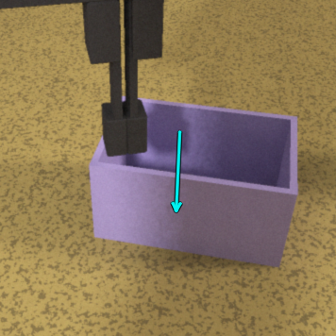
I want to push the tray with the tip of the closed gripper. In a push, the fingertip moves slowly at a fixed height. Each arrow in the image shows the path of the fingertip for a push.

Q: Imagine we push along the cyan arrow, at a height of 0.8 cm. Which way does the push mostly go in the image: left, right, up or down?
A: down

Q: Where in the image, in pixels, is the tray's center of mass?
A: [195, 183]

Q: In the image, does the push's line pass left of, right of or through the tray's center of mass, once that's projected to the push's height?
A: Left of it

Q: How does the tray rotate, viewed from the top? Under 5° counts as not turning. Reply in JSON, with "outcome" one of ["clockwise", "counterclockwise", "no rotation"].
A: {"outcome": "counterclockwise"}
